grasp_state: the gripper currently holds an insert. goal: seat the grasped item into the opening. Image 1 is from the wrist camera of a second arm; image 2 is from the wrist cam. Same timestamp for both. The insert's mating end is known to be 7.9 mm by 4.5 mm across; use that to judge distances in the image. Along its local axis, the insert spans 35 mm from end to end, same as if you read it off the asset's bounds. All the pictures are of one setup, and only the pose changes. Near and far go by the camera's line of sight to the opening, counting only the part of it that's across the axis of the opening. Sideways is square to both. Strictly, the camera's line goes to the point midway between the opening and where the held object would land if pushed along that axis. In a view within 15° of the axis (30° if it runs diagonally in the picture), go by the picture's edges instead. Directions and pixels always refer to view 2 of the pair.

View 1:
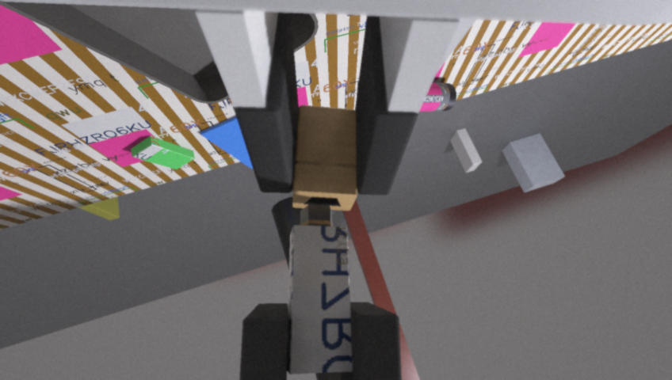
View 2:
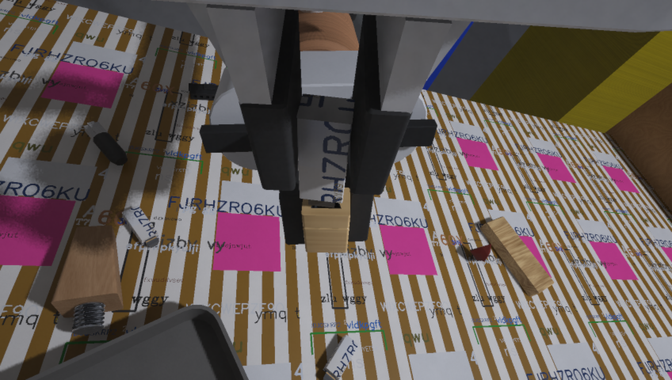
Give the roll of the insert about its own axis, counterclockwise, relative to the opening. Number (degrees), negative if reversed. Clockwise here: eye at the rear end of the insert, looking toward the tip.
-5

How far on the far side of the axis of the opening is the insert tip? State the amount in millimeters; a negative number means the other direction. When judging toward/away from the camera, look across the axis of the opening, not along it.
-0.9

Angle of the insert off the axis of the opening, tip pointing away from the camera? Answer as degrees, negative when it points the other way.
0
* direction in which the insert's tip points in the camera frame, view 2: [-0.06, 0.62, 0.78]

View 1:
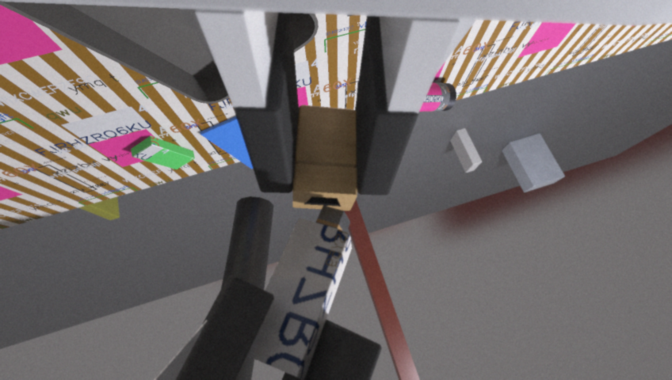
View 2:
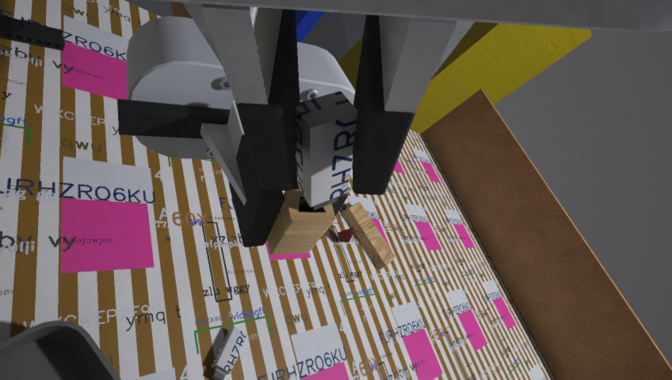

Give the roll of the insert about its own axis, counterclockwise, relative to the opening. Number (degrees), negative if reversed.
13

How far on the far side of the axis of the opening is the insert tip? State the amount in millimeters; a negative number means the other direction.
1.6
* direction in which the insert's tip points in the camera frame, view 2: [-0.06, 0.62, 0.78]

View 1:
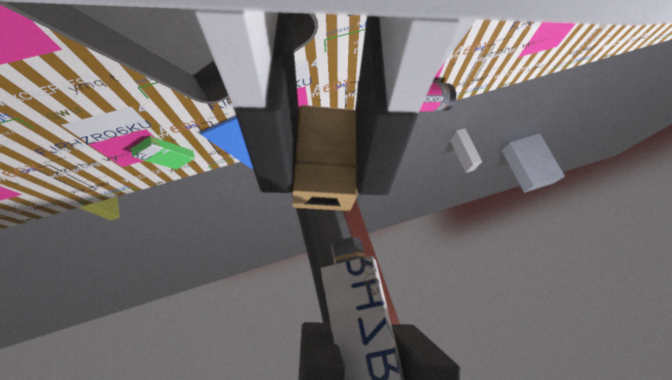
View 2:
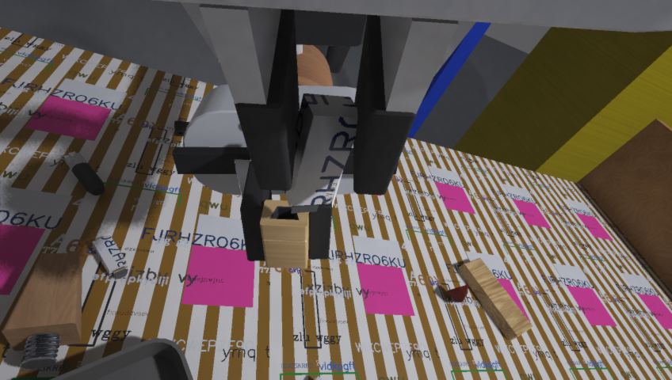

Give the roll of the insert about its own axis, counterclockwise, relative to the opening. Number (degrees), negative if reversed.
20

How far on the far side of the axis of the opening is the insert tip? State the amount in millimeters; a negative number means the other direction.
-5.4
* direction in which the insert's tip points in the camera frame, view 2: [-0.27, 0.70, 0.66]

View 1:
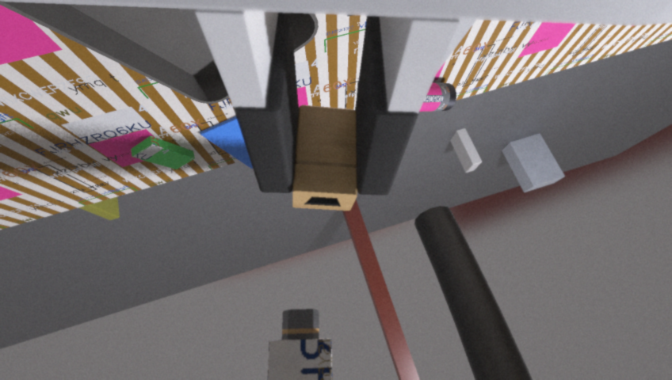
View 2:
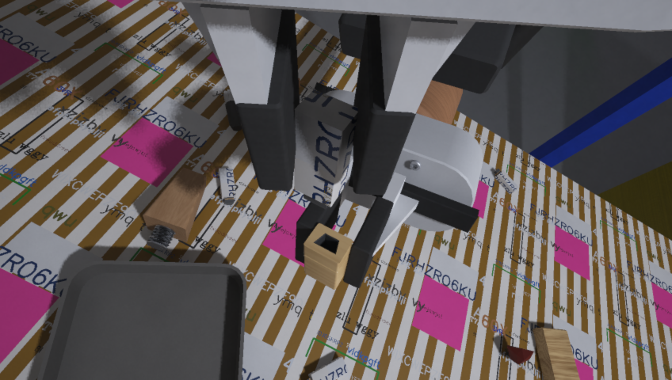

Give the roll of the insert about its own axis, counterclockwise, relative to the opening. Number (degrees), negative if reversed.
1

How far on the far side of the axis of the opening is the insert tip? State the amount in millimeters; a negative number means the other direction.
0.8

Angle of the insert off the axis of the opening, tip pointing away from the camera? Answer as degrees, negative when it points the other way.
1
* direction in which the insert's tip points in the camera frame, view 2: [-0.10, 0.60, 0.79]
